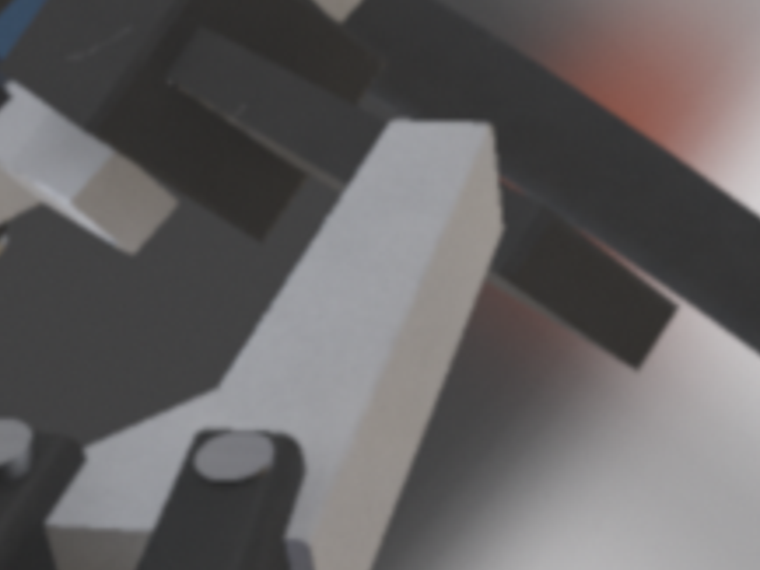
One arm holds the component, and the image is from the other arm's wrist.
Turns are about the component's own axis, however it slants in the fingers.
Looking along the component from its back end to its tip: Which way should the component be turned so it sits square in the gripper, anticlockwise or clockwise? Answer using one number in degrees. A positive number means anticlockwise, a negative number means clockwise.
7.8
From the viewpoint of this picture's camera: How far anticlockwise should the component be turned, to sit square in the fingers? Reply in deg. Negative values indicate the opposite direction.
-7.8
